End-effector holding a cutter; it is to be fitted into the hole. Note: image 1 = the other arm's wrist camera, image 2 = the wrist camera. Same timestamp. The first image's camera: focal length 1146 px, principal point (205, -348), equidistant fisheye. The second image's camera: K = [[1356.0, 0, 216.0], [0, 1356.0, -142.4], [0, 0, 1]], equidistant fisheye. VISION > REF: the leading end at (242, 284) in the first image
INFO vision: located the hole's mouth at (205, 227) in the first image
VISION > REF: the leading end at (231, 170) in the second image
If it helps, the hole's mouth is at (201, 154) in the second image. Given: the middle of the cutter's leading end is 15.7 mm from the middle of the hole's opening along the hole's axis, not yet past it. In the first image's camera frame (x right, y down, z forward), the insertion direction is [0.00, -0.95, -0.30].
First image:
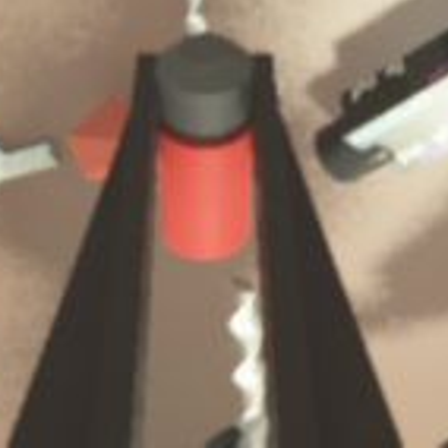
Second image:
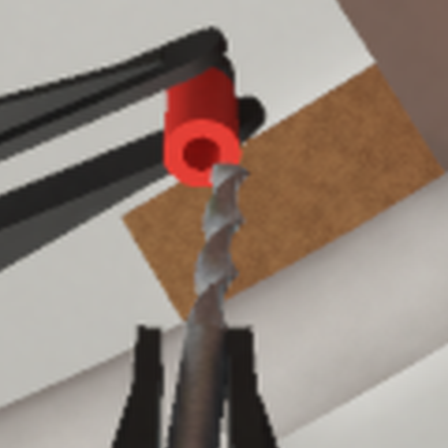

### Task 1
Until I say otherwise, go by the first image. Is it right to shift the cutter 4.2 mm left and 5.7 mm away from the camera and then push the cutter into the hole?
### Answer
Not yet. That move goes the wrong way. Tilt the cutter's back end 4° left and 4° away from the camera, pivoting on its leading end. Shift the cutter 4.2 mm left and 5.7 mm toward the camera. Then slide it straight in.
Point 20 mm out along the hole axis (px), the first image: (205, 343)
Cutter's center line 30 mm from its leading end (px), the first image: (252, 435)
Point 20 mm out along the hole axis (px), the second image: (202, 244)
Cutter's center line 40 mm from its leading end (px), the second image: (199, 401)
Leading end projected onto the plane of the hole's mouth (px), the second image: (227, 105)
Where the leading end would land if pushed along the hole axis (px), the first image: (245, 190)
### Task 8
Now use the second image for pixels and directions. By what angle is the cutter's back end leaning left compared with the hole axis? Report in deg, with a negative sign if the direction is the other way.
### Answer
5
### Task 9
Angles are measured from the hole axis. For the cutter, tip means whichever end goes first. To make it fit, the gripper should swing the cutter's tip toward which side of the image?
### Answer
Left
